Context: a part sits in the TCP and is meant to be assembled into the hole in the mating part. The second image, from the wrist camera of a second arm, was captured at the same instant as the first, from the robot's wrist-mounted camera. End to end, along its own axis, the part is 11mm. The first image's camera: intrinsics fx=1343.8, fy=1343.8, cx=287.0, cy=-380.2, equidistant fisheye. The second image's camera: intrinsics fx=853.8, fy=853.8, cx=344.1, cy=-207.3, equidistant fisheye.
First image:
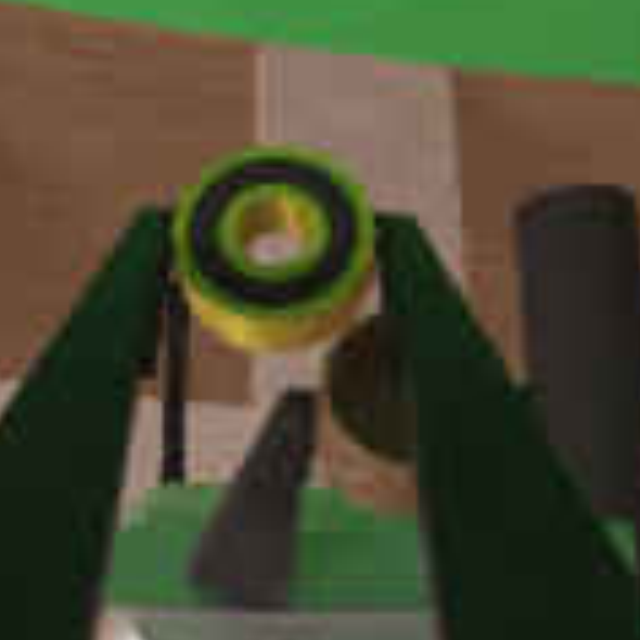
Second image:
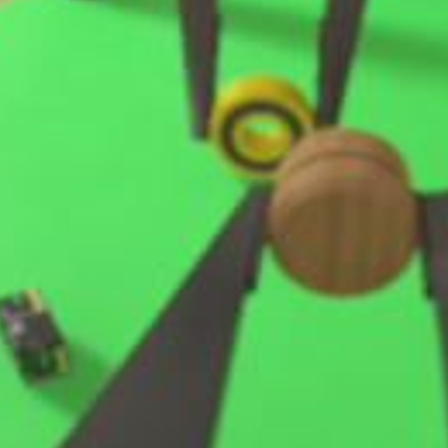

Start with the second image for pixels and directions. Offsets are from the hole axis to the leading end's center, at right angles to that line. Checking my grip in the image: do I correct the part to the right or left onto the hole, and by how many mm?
Right, 21 mm
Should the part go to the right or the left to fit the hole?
It should go to the right.
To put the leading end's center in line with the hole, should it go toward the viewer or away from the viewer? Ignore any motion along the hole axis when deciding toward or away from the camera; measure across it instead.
toward
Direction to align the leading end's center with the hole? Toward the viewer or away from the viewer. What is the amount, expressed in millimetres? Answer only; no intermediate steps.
toward, 7 mm
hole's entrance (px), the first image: (415, 383)
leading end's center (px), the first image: (278, 265)
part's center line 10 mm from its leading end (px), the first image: (273, 234)
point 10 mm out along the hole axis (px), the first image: (422, 357)
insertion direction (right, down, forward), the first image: [-0.02, 0.83, 0.55]
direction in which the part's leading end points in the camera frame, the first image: [0.05, 0.78, 0.62]
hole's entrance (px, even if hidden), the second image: (344, 185)
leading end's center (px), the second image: (262, 137)
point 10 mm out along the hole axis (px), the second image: (345, 164)
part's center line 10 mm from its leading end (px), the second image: (263, 118)
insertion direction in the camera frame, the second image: [-0.02, 0.04, -1.00]
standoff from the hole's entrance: 31 mm
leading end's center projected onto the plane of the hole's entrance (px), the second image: (246, 196)
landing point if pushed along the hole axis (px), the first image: (275, 359)
